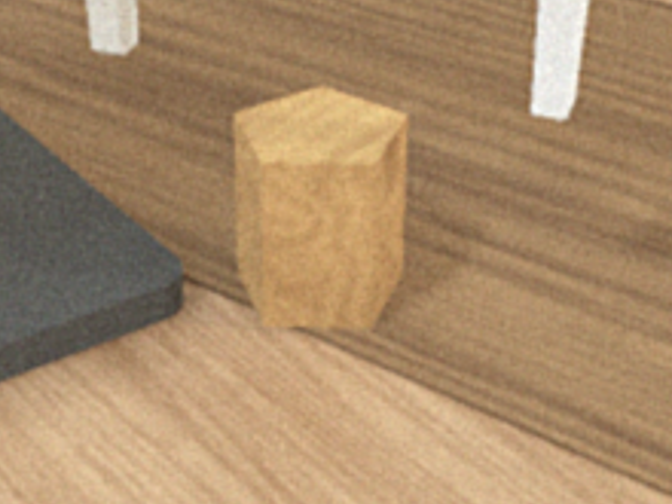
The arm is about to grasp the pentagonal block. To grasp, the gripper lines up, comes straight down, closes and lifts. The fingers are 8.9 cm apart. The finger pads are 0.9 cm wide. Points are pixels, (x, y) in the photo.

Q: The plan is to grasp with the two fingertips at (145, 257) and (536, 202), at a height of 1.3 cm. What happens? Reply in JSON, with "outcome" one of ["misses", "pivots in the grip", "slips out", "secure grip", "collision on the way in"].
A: {"outcome": "secure grip"}
